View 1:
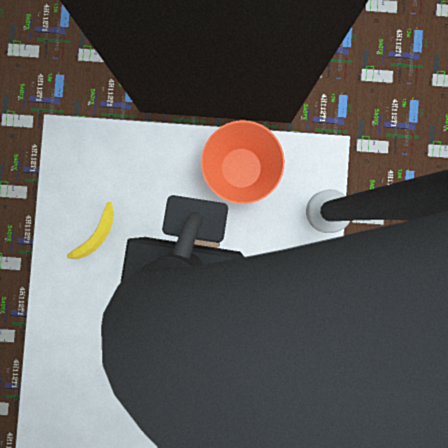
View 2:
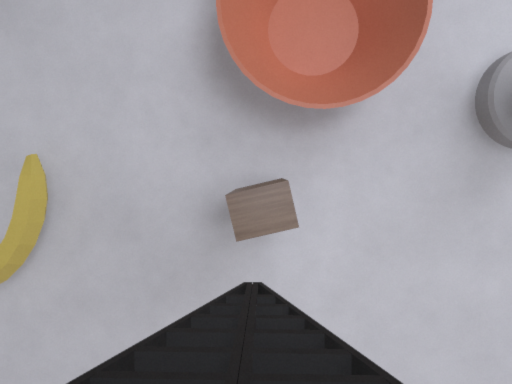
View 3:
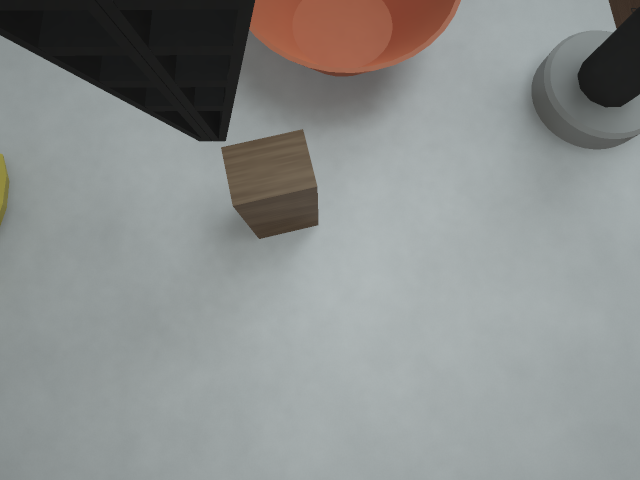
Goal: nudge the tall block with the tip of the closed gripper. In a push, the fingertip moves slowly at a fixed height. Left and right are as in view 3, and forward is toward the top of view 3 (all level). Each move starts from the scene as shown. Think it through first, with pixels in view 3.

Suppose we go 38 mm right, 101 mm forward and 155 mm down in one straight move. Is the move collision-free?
Path of the gripper's tip: (213, 127) to (330, 105)
Height above the table: 169 mm to 14 mm
After 172 mm, a finger hits the bowl at (347, 72).
Answer: No

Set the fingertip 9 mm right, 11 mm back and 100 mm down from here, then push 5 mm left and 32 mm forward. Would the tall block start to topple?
Center of mass: (277, 192)
Path: (280, 238) to (272, 181)
The push is 69 mm up, and the edge of the base is 17 mm past the center of mass.
Tipping takes table friction over about 0.2, and most tables have more.
Answer: Yes.
